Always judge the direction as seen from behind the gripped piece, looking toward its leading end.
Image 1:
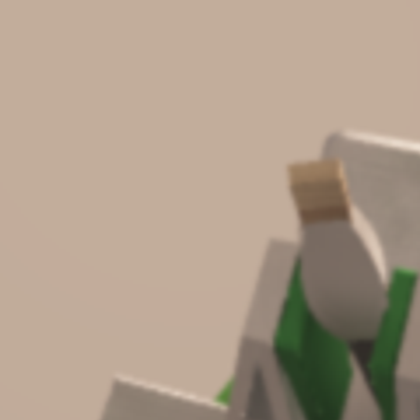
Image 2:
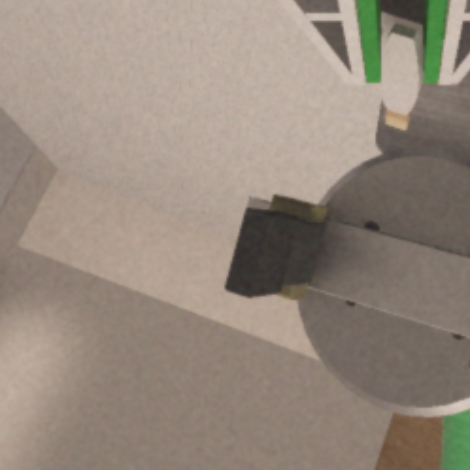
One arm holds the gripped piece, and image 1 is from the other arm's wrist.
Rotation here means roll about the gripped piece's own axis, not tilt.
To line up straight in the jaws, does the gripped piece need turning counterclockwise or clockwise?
Counterclockwise
